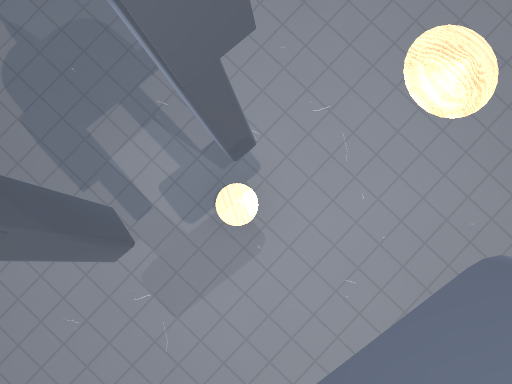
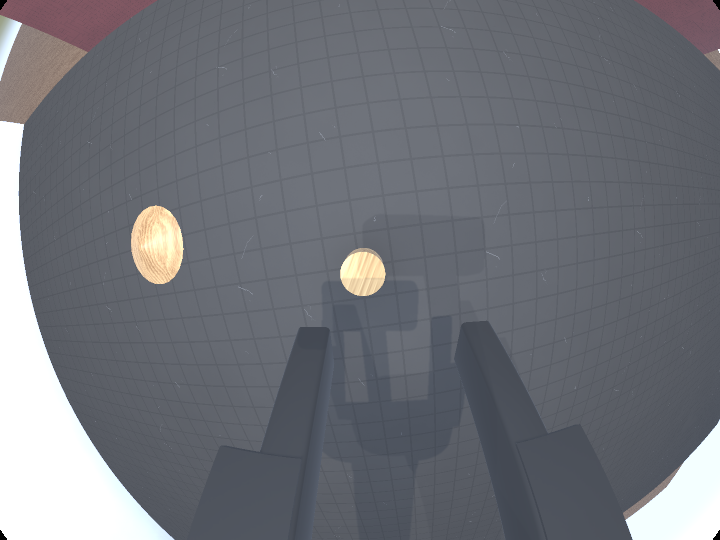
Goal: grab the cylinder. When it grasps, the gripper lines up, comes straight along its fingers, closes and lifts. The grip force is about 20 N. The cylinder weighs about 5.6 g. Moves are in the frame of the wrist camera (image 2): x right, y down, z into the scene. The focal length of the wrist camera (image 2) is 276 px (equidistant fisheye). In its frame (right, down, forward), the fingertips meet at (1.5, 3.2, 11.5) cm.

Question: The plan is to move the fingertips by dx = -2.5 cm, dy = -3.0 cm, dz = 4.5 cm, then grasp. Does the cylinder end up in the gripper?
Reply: Yes.

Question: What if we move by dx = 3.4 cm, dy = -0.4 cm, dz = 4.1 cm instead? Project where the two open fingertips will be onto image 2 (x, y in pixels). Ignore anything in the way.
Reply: (398, 319) and (485, 314)

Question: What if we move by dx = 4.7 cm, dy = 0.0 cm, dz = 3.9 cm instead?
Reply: (420, 325) and (504, 319)
